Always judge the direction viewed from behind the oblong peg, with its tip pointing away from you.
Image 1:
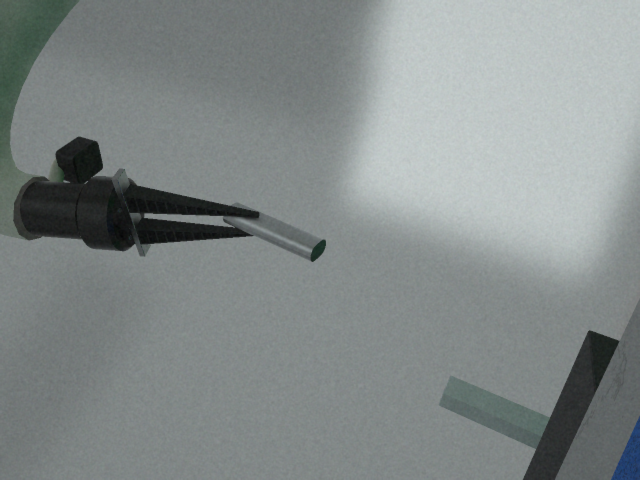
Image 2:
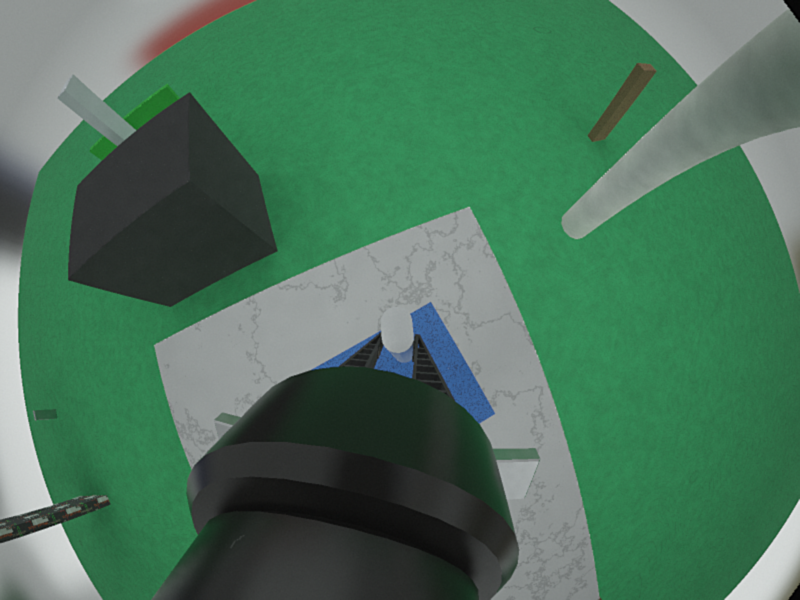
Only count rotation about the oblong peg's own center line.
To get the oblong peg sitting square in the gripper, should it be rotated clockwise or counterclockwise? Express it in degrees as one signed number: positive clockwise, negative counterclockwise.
10

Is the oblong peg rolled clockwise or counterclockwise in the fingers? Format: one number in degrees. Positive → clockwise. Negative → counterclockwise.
-10
